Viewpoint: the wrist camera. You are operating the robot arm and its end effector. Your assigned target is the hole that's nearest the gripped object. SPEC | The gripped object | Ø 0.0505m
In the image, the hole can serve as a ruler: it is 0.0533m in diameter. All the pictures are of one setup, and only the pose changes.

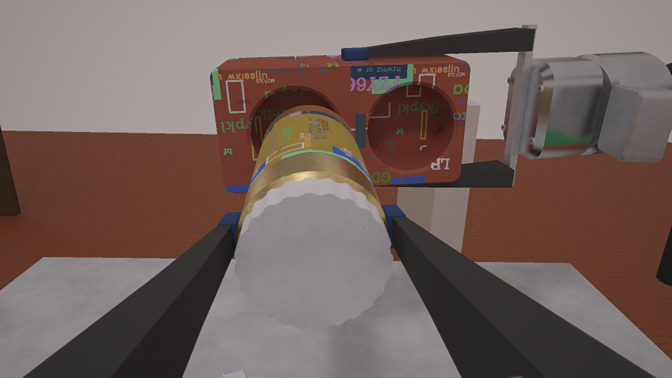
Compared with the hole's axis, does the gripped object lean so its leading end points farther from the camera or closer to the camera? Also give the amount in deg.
0°
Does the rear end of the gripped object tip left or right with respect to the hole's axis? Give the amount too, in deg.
0°
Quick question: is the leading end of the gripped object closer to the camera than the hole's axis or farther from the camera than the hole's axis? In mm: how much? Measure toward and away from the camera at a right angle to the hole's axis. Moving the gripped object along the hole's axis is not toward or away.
farther, 3 mm
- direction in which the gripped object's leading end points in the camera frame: [-0.07, -0.39, 0.92]

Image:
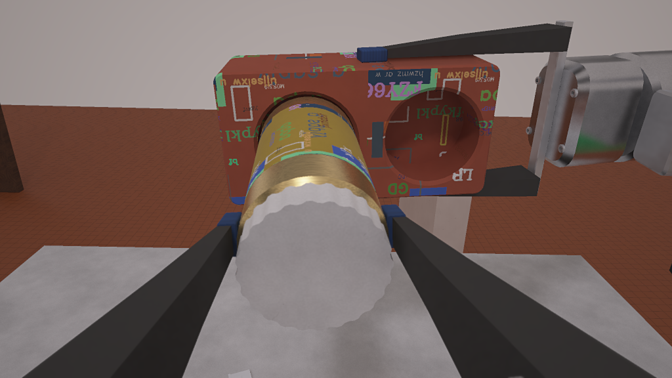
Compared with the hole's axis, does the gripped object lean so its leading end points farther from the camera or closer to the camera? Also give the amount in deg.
0°
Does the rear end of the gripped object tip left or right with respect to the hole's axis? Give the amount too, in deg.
0°
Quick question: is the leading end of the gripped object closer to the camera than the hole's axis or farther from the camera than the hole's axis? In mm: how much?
closer, 1 mm
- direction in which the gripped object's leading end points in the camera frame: [-0.08, -0.44, 0.90]

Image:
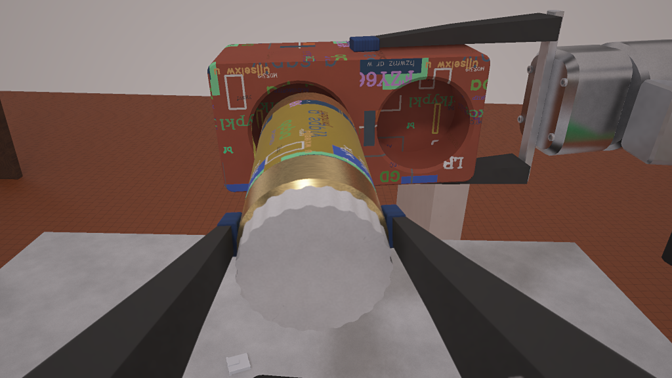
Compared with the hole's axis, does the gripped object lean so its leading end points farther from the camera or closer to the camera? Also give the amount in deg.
0°
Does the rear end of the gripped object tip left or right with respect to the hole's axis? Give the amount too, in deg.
0°
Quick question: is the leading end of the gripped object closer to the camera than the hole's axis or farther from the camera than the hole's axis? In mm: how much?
0 mm
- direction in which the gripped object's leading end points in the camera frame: [-0.07, -0.46, 0.88]

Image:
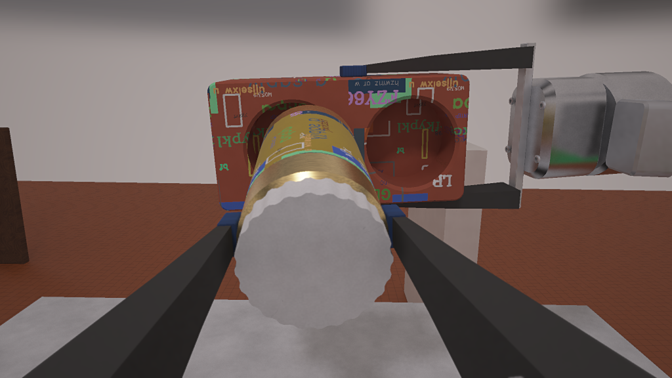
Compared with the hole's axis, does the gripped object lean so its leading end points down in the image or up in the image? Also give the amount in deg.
up, 7°
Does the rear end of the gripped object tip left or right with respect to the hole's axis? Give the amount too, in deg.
right, 1°
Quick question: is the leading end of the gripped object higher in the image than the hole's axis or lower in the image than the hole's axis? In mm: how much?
higher, 2 mm
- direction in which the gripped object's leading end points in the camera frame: [-0.07, -0.39, 0.92]
